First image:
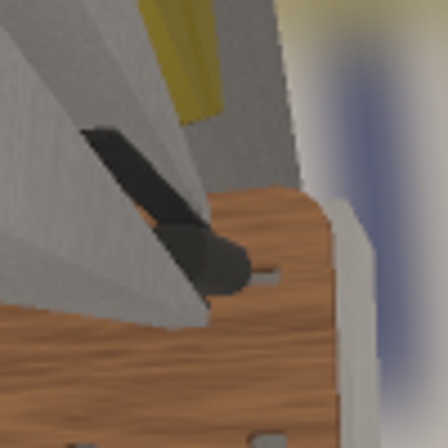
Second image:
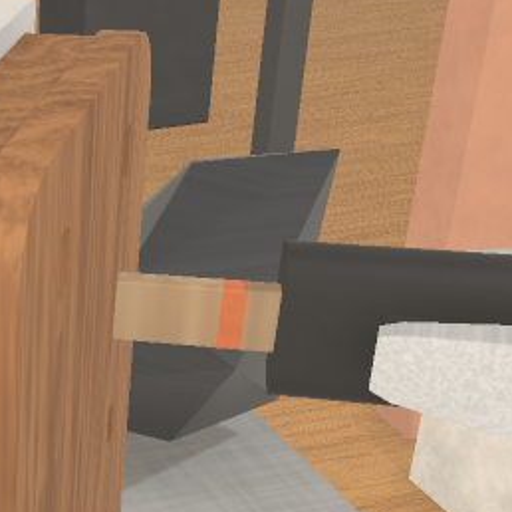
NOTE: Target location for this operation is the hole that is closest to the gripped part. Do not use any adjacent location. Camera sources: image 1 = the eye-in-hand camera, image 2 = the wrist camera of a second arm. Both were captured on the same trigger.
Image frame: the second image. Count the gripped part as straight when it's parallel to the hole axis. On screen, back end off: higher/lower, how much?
Higher, 2°
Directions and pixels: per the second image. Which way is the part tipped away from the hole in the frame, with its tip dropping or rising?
dropping
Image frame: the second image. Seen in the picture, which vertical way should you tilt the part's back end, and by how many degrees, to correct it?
Down, 2°
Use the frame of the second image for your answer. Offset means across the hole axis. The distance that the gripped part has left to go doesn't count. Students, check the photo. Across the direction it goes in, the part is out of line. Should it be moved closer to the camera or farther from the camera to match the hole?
Closer
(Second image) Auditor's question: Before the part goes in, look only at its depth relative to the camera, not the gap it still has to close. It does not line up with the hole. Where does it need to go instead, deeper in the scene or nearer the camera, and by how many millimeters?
Nearer the camera, 3 mm
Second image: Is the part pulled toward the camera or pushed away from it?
pushed
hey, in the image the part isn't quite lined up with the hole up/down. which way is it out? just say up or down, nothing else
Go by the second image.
down
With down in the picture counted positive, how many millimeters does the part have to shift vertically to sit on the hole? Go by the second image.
-3 mm
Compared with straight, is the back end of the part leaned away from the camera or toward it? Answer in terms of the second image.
Away from the camera
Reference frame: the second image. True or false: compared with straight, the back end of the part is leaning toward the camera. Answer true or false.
false
